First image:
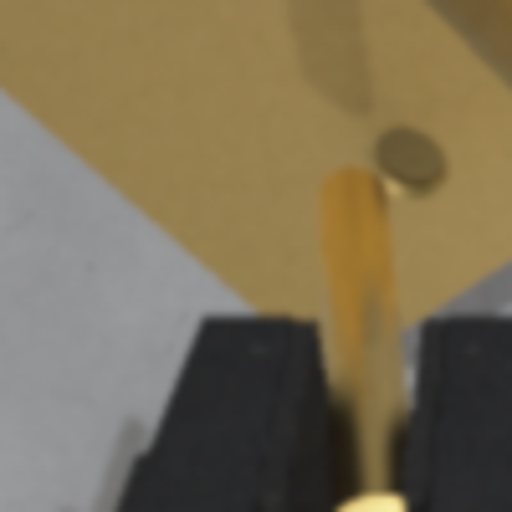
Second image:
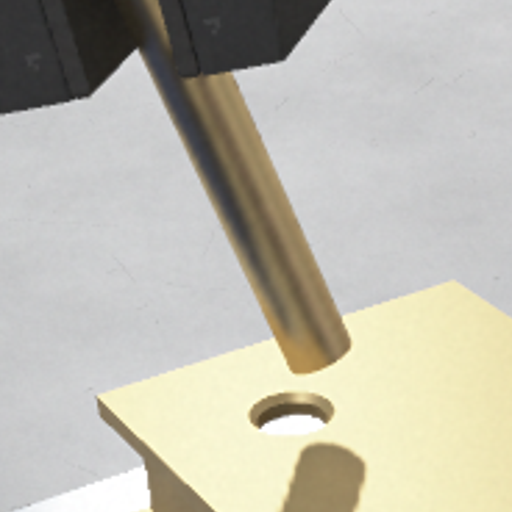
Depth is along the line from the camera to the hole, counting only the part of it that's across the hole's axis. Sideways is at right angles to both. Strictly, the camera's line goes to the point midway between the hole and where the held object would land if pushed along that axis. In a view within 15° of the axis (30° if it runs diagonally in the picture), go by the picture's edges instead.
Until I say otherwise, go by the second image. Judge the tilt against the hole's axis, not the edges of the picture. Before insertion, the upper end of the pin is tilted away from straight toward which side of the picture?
Left

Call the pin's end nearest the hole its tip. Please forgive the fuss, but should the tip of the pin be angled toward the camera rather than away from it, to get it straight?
No

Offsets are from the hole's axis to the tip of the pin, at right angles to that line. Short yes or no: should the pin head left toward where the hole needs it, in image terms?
Yes

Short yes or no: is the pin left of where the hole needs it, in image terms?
No

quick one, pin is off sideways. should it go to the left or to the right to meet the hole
to the left
